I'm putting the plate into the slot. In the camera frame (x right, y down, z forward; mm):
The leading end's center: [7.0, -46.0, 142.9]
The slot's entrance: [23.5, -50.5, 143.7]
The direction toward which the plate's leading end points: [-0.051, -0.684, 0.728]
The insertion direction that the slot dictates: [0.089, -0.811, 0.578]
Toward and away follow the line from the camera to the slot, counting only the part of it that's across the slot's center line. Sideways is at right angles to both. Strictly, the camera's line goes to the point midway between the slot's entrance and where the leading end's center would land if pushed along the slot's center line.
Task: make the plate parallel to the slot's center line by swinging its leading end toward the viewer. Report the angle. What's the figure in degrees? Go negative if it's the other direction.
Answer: 11

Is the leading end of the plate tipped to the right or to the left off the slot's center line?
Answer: left

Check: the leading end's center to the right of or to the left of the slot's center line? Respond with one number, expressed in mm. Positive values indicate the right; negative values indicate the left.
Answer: -16.1

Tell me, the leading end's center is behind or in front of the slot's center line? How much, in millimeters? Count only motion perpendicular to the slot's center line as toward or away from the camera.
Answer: behind, 1.2 mm
